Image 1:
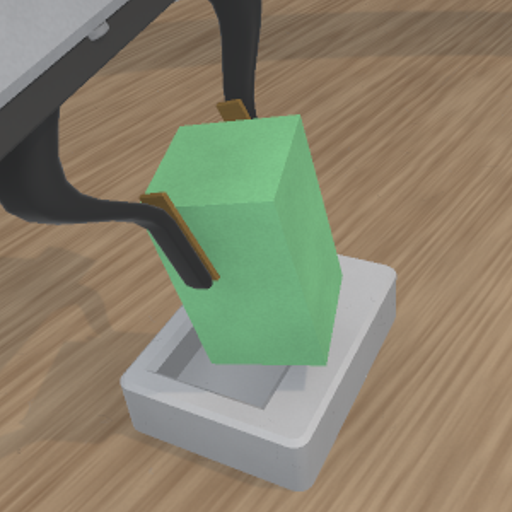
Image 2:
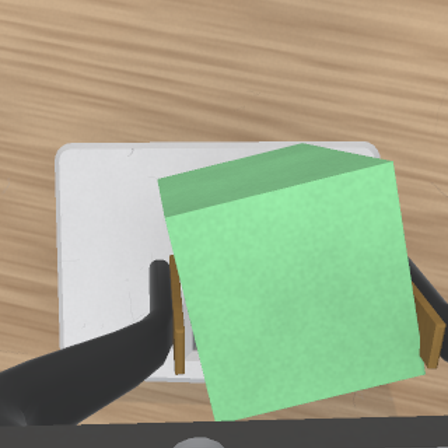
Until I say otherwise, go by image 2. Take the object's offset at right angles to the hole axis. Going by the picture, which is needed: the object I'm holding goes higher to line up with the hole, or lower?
lower

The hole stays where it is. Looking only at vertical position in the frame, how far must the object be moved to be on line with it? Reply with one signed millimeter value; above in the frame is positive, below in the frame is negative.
-12 mm

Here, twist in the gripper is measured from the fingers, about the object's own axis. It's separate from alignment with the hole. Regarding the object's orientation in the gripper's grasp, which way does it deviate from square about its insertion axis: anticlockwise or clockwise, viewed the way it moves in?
Anticlockwise

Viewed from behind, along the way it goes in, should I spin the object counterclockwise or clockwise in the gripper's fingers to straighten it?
clockwise

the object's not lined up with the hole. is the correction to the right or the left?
to the right

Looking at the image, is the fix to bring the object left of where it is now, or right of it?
The fix is to bring it right.

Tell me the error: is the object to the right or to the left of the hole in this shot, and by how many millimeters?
To the left, 4 millimeters

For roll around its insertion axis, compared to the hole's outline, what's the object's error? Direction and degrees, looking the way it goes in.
Counterclockwise 13°

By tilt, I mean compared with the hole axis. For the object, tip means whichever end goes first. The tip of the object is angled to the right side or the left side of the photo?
It is angled to the left side.

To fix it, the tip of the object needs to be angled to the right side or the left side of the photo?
It needs to be angled to the right side.

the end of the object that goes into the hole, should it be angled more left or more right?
right

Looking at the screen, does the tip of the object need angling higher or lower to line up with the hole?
Lower

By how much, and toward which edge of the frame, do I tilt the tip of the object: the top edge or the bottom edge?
6° toward the bottom edge
